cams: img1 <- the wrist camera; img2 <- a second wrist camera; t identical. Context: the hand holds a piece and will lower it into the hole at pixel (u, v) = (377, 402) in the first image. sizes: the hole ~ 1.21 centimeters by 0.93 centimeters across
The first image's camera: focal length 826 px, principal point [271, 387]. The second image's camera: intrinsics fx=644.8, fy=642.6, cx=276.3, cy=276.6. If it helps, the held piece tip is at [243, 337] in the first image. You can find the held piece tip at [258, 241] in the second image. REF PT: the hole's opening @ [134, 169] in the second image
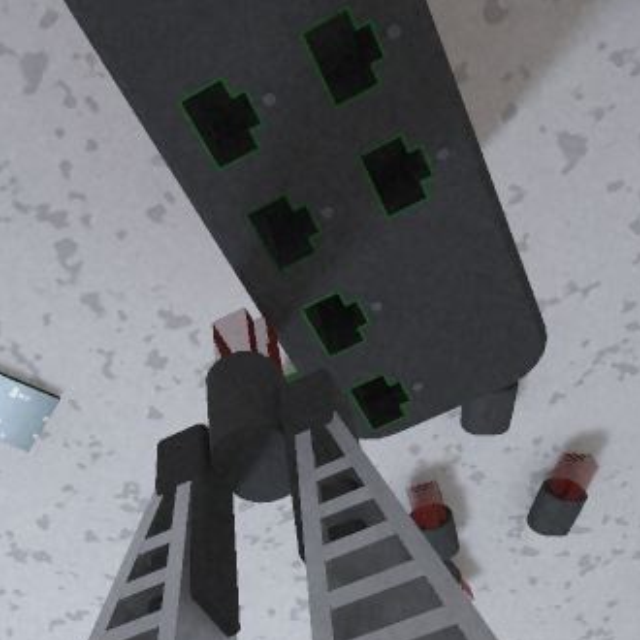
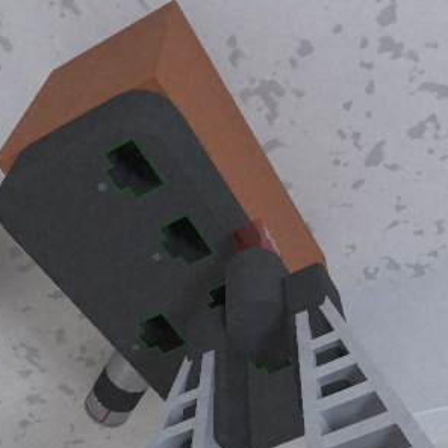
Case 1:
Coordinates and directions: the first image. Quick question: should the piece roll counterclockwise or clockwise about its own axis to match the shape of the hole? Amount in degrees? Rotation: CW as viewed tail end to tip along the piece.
1° counterclockwise

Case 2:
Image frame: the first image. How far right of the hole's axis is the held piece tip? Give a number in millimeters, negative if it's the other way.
-22.5

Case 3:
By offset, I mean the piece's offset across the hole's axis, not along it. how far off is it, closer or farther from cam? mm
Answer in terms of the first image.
closer, 23.5 mm

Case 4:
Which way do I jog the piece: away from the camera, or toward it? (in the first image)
away

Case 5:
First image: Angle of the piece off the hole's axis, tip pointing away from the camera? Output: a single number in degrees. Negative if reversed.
-1
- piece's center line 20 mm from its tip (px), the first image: [252, 407]
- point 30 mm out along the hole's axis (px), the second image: [116, 244]
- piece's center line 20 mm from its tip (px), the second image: [261, 291]
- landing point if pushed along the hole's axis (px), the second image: [258, 237]
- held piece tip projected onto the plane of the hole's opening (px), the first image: [243, 330]

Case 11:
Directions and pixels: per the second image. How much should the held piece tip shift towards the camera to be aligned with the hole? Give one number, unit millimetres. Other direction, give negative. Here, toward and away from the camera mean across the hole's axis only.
+15.2
